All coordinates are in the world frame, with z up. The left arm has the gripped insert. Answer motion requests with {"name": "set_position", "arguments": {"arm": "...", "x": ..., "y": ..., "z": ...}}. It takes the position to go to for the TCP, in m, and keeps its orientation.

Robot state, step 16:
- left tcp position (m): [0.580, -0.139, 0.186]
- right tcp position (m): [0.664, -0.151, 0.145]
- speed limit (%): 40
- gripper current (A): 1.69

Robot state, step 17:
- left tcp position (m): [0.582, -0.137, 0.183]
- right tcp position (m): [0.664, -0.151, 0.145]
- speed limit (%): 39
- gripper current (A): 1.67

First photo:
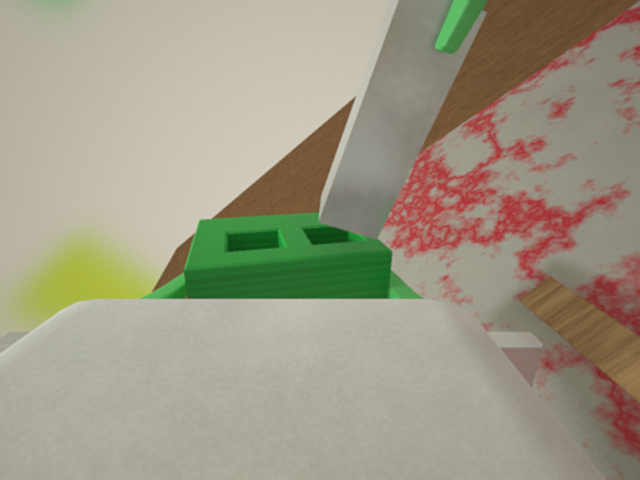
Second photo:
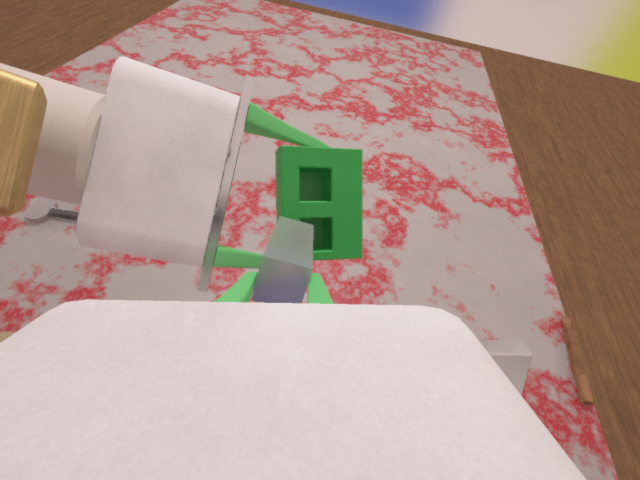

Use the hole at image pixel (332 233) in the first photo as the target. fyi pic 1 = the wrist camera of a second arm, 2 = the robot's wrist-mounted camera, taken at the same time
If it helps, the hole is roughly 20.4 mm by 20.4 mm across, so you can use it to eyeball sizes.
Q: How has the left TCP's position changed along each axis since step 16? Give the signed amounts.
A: [0.002, 0.002, -0.003]
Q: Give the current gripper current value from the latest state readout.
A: 1.67 A
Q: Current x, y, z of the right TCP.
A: [0.664, -0.151, 0.145]
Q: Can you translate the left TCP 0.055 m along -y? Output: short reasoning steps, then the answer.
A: Now at [0.582, -0.137, 0.183]
Move by [0.000, -0.055, 0.000]
x: 0.582 + 0.000 = 0.582
y: -0.137 - 0.055 = -0.192
z: 0.183 + 0.000 = 0.183
Answer: {"name": "set_position", "arguments": {"arm": "left", "x": 0.582, "y": -0.192, "z": 0.183}}
